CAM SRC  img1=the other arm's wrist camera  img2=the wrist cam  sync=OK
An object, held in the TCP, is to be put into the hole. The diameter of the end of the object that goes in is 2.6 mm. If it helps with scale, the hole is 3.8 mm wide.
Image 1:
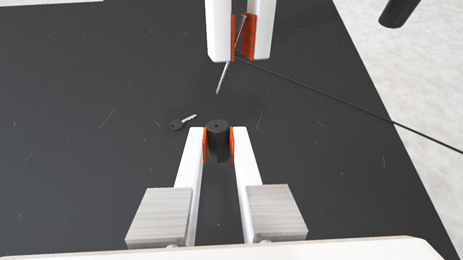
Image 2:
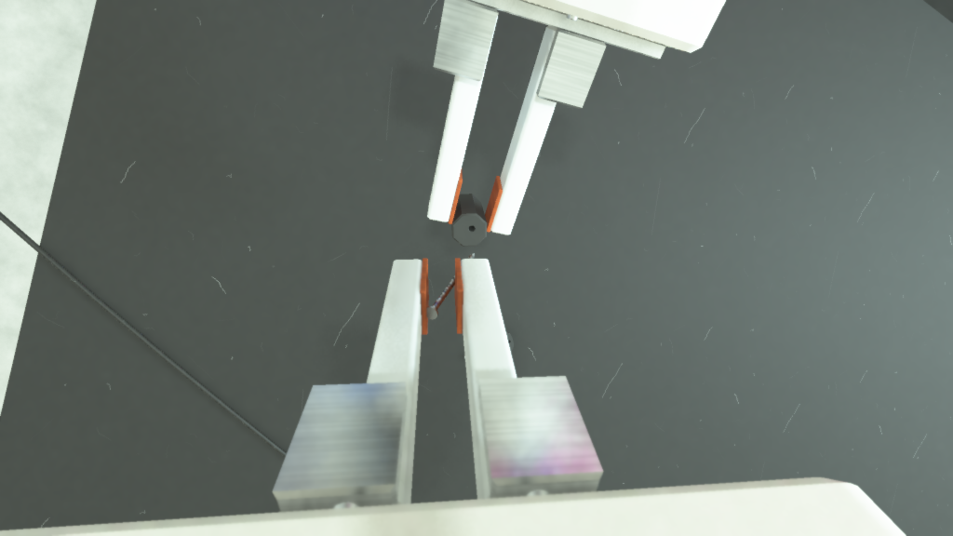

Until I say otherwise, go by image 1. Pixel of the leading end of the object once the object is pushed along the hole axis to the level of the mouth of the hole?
[217, 124]
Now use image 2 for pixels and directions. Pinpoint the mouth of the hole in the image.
[471, 228]
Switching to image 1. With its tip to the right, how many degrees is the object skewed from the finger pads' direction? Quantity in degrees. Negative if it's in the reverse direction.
-21
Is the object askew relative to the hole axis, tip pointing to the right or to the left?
left
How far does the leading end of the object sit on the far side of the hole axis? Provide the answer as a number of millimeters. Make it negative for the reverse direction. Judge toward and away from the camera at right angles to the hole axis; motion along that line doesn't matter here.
2
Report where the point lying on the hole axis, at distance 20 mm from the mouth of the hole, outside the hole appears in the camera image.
[216, 106]
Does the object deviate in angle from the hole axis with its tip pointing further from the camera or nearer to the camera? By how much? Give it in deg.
nearer, 3°
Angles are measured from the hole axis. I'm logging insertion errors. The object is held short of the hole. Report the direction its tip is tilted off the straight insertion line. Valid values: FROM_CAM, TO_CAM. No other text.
TO_CAM
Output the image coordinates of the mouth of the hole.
[216, 125]
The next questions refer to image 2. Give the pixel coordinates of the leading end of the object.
[474, 253]
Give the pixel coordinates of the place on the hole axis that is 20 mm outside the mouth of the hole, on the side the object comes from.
[474, 242]
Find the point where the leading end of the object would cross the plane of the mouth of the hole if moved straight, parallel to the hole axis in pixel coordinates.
[470, 231]
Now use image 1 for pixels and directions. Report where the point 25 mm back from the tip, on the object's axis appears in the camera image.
[227, 65]
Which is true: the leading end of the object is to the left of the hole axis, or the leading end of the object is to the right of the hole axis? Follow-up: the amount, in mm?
right, 1 mm
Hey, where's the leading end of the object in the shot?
[216, 94]
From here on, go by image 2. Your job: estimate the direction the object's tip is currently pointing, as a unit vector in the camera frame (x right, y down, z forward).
[0.28, -0.43, 0.86]
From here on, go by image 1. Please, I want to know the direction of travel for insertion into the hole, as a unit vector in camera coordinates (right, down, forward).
[-0.01, 0.82, 0.58]
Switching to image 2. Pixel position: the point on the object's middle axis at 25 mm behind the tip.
[459, 274]
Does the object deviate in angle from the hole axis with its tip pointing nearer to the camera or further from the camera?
further
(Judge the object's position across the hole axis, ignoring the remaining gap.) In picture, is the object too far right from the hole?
No
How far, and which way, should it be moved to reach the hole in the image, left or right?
1 mm right
